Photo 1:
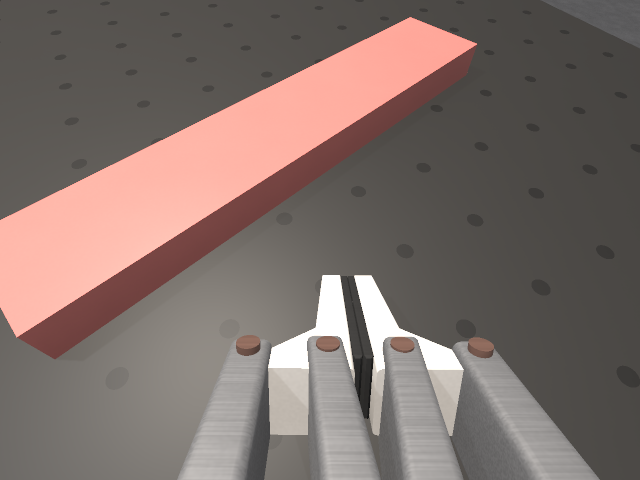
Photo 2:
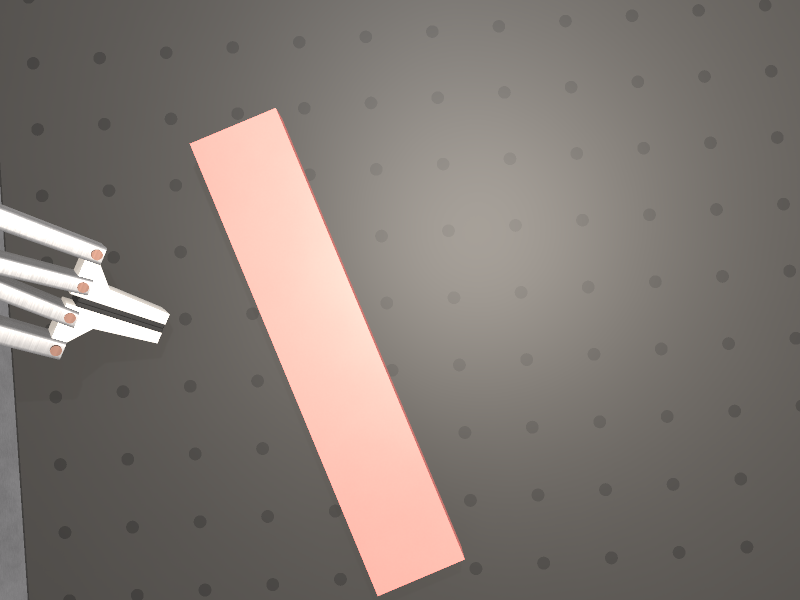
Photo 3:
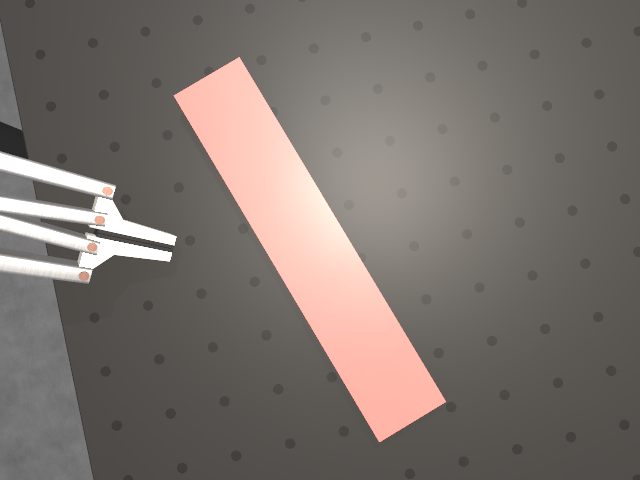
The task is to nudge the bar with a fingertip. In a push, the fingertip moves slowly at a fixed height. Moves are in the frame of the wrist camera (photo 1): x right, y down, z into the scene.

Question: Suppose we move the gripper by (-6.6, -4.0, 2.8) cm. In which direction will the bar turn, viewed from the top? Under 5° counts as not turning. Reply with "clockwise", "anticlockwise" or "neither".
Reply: clockwise

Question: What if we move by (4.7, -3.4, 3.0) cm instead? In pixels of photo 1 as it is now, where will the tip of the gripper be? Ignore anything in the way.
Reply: (461, 197)

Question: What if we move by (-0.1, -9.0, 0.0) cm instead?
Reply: (343, 0)

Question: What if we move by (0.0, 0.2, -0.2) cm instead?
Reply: (346, 308)
